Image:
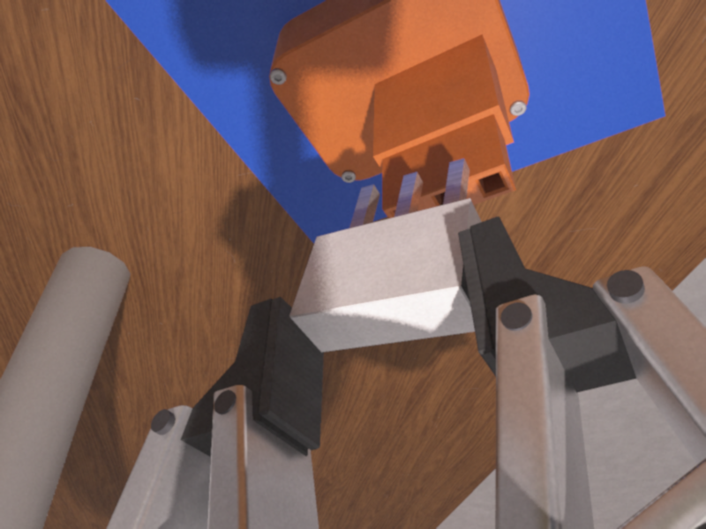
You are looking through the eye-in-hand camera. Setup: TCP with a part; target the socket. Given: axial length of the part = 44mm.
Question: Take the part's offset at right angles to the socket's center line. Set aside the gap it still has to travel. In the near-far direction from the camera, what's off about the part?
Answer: It's too near the camera.
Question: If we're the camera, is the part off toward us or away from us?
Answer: toward us
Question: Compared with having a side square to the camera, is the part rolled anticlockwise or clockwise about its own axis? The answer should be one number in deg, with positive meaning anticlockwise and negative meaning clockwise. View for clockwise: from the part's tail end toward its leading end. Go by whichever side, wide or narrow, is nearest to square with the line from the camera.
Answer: 33
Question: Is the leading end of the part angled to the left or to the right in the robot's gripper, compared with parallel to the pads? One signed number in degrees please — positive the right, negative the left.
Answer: 10
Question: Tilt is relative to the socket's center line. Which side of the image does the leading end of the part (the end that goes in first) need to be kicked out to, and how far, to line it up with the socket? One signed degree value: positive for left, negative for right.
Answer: 9°
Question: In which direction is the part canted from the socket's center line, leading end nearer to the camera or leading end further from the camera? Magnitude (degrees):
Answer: Further, 2°
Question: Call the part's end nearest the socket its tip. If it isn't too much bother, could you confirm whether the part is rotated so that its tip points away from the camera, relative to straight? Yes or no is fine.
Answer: Yes
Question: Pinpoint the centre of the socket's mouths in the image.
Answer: (447,200)
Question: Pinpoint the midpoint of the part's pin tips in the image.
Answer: (413,179)
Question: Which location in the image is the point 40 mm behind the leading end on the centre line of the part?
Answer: (386,306)
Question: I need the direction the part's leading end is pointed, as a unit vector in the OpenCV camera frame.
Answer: [0.20, -0.73, 0.65]
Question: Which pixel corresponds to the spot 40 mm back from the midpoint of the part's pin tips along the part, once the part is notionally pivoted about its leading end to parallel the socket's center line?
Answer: (419,310)
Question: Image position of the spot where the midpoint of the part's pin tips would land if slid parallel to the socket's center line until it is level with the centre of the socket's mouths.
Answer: (413,170)
